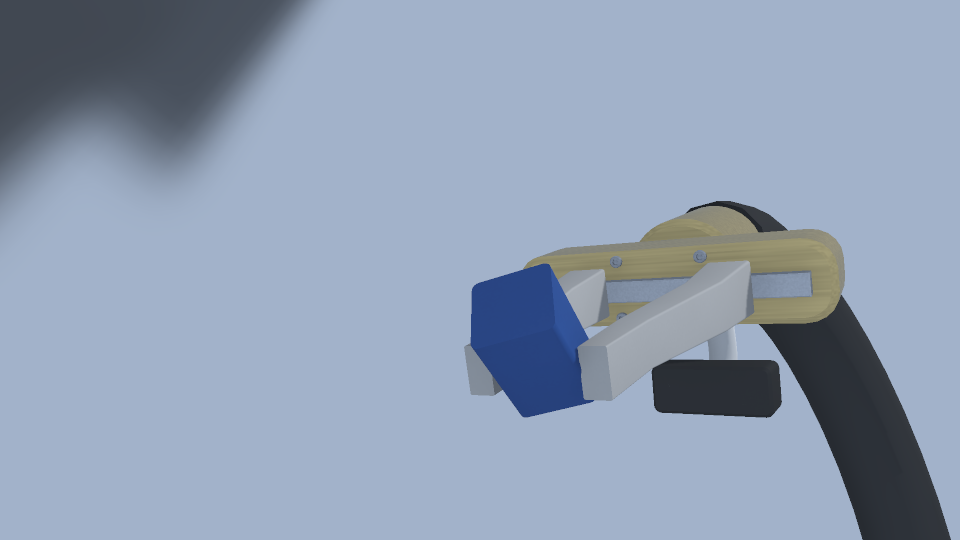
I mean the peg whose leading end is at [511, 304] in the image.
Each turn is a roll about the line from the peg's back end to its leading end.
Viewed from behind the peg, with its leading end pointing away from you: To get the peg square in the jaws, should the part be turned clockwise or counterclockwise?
Counterclockwise
